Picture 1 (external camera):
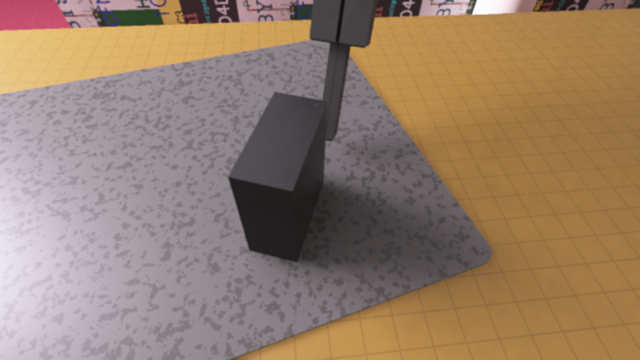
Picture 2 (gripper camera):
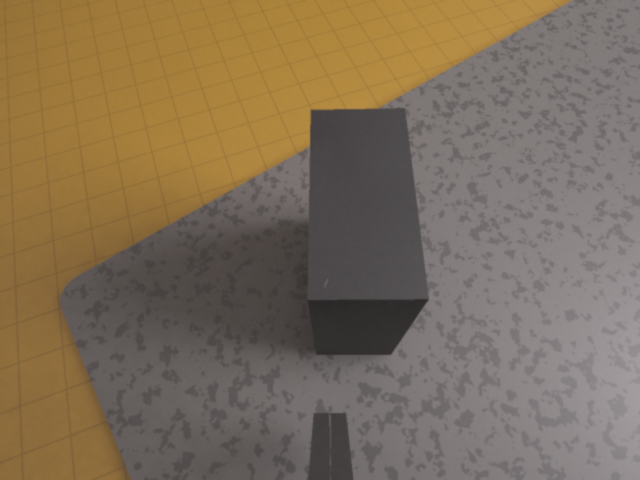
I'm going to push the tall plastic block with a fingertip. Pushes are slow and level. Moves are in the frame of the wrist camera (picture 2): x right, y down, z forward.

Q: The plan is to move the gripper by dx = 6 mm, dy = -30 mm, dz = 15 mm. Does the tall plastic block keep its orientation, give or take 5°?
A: Yes.

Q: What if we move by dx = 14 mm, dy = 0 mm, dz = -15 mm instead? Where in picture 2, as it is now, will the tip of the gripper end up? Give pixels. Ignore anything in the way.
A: (383, 464)
